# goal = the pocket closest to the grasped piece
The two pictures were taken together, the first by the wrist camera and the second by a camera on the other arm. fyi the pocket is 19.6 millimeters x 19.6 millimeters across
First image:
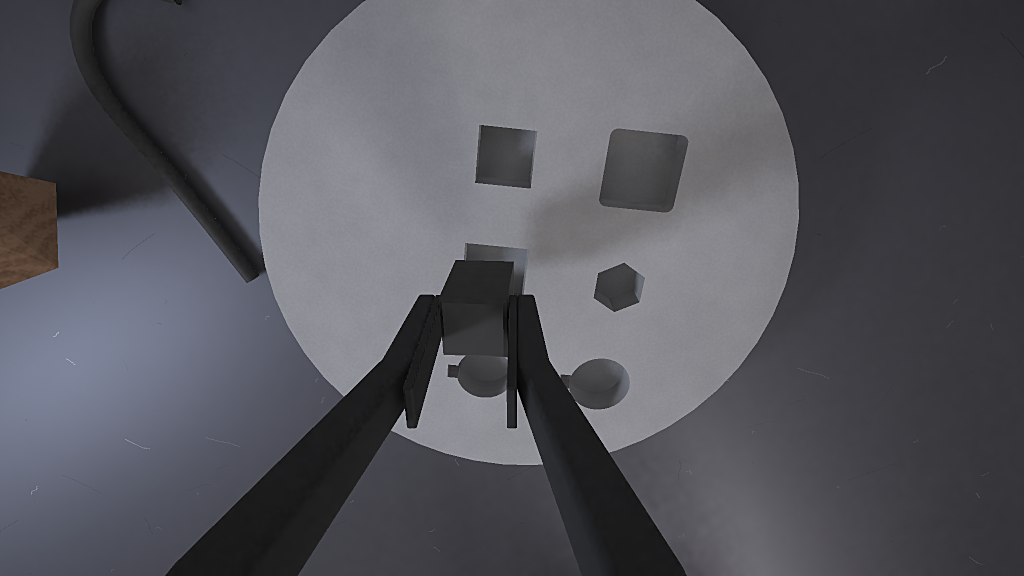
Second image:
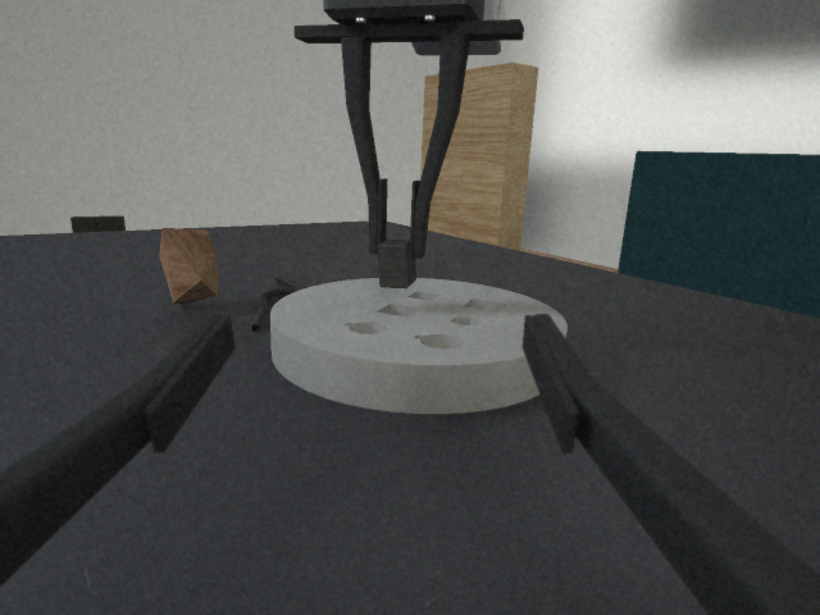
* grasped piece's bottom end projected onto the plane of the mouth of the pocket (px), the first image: (488, 267)
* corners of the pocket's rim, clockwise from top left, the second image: (375, 311), (390, 303), (421, 308), (407, 317)
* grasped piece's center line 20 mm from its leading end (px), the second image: (396, 249)
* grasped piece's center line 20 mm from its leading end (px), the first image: (475, 321)
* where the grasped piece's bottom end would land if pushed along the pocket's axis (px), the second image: (397, 308)
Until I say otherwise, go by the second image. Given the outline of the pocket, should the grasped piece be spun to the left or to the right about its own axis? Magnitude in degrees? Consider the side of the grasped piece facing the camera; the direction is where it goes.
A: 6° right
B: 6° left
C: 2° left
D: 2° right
B
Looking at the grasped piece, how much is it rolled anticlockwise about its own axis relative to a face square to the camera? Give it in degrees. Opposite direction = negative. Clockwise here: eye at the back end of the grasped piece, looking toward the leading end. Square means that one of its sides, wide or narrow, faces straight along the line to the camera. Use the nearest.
-20
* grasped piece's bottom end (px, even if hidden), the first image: (485, 285)
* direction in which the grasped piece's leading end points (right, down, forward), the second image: [0.04, 0.95, 0.31]
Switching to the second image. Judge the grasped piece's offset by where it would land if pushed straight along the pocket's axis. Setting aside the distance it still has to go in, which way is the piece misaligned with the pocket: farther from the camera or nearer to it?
Farther
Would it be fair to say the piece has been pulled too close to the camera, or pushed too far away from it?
pushed
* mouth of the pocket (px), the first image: (494, 275)
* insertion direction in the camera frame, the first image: [0.01, -0.40, 0.92]
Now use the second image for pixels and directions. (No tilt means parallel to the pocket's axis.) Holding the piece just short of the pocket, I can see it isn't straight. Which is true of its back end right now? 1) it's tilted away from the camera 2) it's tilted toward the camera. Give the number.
2
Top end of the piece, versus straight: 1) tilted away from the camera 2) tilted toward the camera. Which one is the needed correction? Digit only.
1
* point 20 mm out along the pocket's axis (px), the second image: (400, 275)
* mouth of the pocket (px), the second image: (399, 310)
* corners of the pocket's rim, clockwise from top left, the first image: (465, 242), (529, 249), (522, 306), (461, 301)
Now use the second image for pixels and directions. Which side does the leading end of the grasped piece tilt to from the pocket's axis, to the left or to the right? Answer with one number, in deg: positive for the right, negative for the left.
5
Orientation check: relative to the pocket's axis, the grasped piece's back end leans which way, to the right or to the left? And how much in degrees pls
left, 5°
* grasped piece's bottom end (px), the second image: (398, 284)
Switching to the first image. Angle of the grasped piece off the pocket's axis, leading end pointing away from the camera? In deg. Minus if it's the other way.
-4
